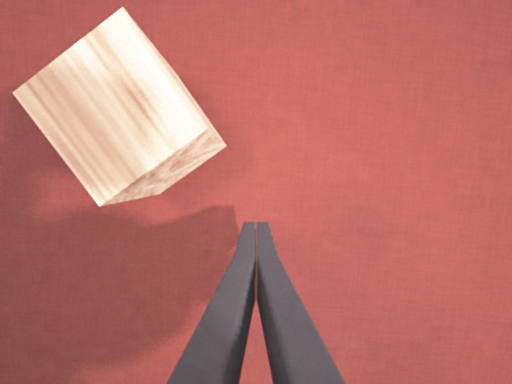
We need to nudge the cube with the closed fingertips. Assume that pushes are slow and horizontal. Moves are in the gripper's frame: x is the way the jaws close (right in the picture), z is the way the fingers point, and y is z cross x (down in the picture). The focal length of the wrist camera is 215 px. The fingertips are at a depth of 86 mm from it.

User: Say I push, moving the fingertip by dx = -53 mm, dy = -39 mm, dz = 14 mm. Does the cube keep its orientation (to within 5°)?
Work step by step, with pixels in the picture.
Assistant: The push goes from [256, 242] to [116, 136].
In the picture, it goes mostly left.
The center of mass is at [146, 125]. Projected to the push's height, it's at [141, 123].
The push's line passes below the center of mass.
Pushing left, below the center of mass, turns it clockwise.
Answer: No

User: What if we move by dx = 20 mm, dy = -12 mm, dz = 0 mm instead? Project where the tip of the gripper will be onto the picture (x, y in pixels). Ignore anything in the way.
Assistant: [308, 215]

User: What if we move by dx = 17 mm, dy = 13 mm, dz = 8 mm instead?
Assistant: [293, 254]

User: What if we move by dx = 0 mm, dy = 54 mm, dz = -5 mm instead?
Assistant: [256, 338]

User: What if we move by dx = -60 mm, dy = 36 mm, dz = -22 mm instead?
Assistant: [97, 356]

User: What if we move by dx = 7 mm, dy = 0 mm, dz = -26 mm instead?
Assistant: [280, 298]

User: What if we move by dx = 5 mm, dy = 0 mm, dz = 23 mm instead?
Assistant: [265, 212]
